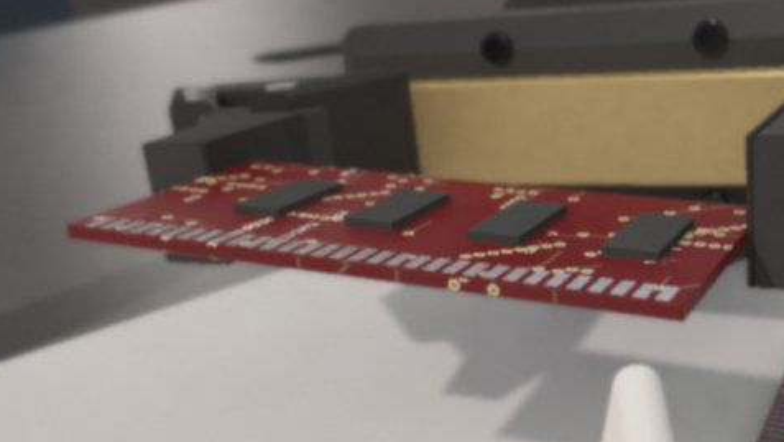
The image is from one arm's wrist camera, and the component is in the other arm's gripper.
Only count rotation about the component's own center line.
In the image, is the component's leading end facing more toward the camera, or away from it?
Toward
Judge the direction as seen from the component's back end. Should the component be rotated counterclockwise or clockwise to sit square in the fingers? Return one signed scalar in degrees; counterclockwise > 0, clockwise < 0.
-5
